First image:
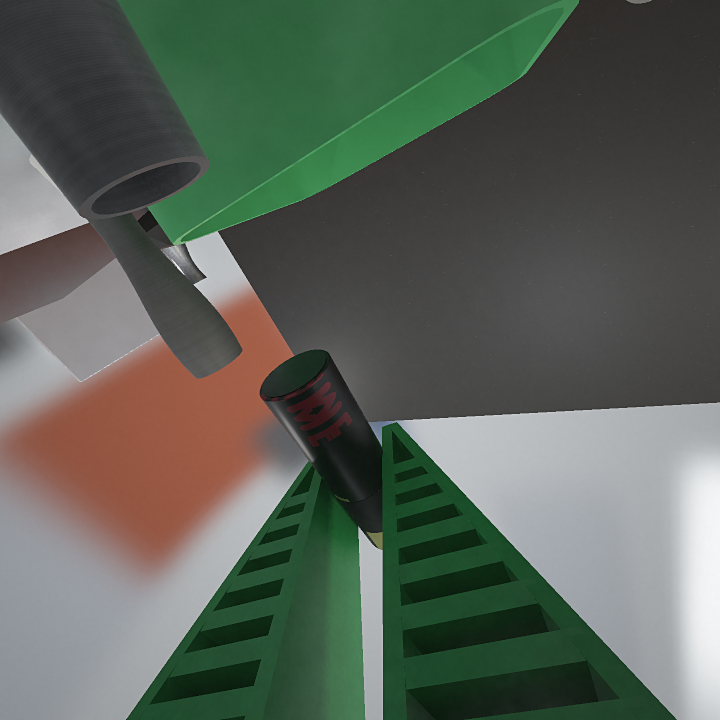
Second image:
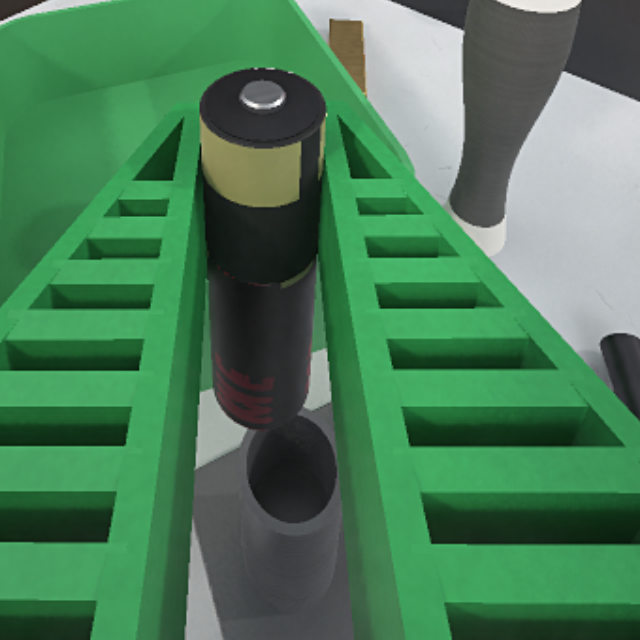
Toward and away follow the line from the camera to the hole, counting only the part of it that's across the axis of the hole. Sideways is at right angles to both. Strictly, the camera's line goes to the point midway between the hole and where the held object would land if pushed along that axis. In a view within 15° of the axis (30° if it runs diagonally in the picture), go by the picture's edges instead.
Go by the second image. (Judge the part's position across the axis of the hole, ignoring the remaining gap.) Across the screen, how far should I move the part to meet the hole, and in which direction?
5 mm to the right
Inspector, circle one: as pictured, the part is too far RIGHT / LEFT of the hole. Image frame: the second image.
Left
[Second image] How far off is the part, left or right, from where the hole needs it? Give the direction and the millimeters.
5 mm left
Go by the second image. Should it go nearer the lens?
No
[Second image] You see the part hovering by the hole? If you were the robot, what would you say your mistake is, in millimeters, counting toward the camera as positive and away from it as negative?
+3 mm
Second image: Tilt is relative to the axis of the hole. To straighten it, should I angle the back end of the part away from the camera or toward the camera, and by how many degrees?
Toward the camera, 4 degrees
